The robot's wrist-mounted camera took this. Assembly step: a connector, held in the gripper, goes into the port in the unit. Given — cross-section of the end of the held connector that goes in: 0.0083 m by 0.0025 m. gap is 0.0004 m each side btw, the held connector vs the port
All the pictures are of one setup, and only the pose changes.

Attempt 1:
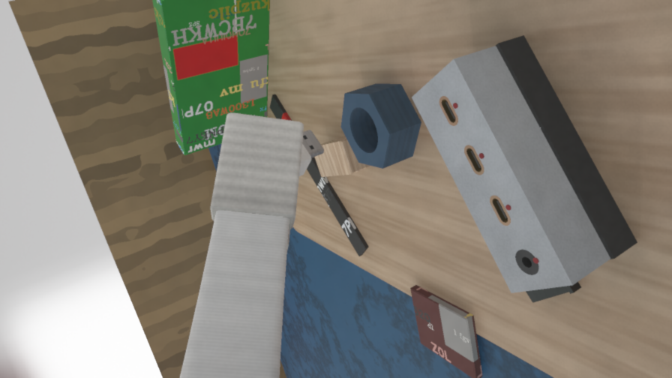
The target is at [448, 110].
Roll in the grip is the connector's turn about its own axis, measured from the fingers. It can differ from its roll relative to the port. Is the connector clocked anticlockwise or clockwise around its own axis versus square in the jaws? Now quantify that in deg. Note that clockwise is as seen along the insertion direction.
clockwise, 1°
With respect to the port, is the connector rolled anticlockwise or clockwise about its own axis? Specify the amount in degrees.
anticlockwise, 12°
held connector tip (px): [316, 141]
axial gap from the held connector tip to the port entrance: 0.0549 m

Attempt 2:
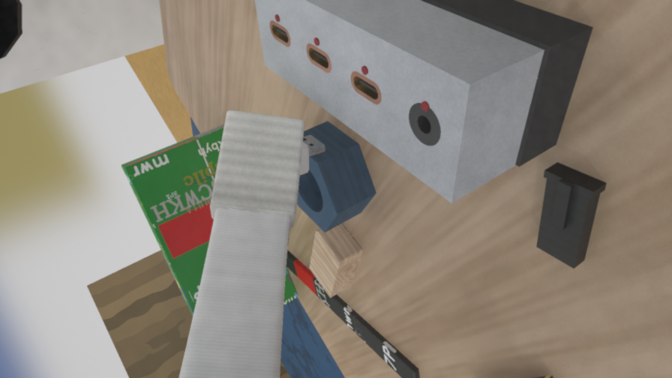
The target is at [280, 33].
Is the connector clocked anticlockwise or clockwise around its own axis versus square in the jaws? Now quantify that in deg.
anticlockwise, 29°
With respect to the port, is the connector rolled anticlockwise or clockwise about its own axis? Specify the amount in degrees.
anticlockwise, 4°
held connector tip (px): [317, 142]
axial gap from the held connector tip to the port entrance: 0.0022 m

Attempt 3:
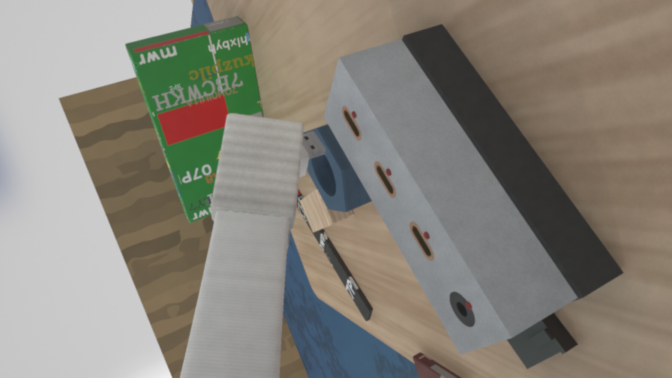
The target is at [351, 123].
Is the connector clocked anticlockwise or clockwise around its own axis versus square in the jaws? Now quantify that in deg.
anticlockwise, 10°
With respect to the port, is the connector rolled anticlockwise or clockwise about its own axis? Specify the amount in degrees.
anticlockwise, 10°
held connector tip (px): [319, 142]
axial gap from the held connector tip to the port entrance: 0.0097 m
